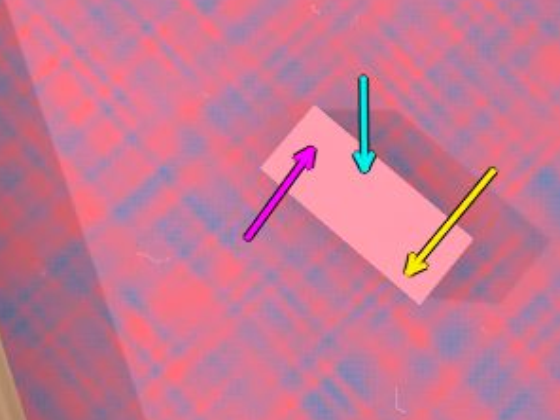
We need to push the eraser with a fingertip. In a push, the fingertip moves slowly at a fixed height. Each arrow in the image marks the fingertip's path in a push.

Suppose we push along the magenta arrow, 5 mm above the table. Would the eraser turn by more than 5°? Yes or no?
Yes
